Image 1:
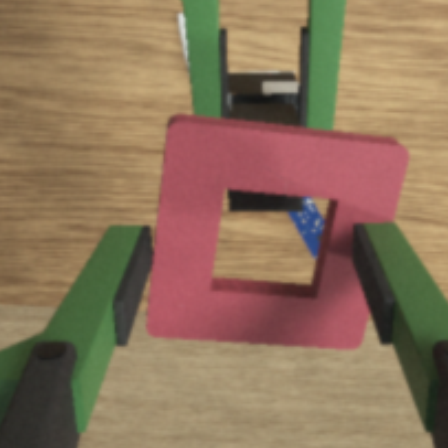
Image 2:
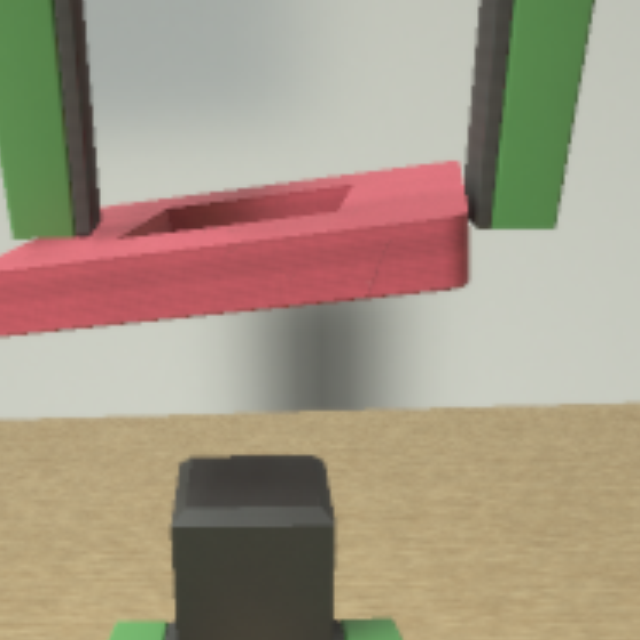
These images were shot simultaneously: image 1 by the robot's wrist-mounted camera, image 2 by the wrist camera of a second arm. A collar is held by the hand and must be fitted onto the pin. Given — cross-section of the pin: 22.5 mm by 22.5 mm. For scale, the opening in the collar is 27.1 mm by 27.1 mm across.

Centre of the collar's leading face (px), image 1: (268, 233)
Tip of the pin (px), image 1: (265, 178)
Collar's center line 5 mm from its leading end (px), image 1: (271, 241)
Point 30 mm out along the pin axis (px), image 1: (268, 216)
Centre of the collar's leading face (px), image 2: (250, 267)
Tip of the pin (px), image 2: (252, 480)
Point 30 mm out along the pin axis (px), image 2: (249, 267)
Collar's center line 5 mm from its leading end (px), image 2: (245, 228)
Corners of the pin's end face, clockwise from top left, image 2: (191, 456), (313, 454), (320, 506), (185, 508)
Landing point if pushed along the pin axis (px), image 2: (252, 466)
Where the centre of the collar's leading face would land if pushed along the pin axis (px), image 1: (265, 194)
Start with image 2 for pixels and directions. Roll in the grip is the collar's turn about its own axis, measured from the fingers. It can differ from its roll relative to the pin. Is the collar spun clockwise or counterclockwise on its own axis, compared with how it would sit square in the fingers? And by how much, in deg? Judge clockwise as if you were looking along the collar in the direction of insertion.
9 degrees clockwise
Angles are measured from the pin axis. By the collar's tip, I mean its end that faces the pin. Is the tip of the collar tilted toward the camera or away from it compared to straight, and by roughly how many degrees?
Toward the camera, 3°
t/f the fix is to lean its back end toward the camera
true
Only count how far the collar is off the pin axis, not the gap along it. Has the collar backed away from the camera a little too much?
Yes
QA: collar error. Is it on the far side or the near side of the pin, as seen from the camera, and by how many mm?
Far side, 5.0 mm
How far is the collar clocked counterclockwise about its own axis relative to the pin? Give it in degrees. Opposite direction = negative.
-9
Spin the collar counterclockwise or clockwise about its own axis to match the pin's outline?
Counterclockwise
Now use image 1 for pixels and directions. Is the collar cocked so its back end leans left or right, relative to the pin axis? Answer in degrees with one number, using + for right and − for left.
7
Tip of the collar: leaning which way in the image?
Left
